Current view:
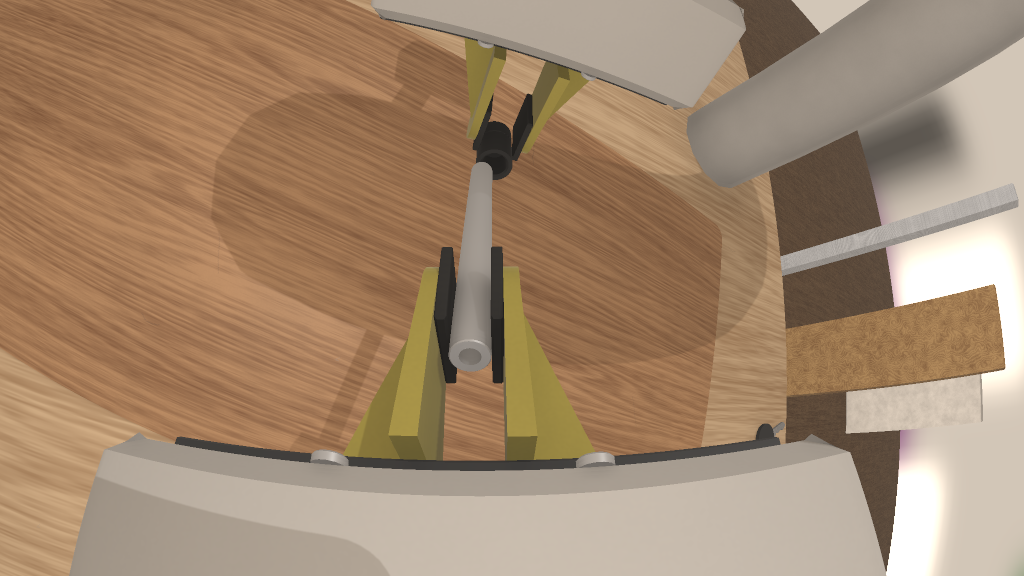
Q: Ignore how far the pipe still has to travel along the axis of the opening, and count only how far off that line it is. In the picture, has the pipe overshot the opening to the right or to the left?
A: It has overshot to the left.

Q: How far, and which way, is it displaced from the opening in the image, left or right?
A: 4.5 mm left

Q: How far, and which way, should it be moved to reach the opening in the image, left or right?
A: 4.5 mm right

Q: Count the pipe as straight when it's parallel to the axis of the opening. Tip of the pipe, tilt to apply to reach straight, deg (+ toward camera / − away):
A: 14°

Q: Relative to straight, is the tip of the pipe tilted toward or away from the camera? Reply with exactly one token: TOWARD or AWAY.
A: AWAY
